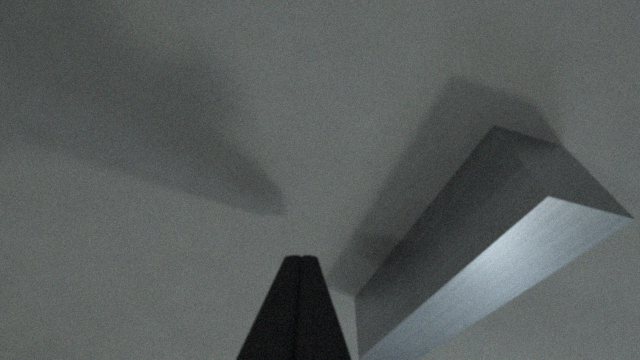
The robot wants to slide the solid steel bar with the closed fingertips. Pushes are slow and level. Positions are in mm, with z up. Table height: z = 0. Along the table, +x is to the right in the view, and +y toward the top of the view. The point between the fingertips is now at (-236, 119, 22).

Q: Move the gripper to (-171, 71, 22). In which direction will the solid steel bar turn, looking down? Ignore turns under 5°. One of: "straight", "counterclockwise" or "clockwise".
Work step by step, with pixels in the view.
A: The push goes from (302, 264) to (443, 322).
In the view, it goes mostly right.
The center of mass is at (440, 273). Projected to the push's height, it's at (444, 286).
The push's line passes below the center of mass.
Pushing right, below the center of mass, turns it counterclockwise.
Answer: counterclockwise
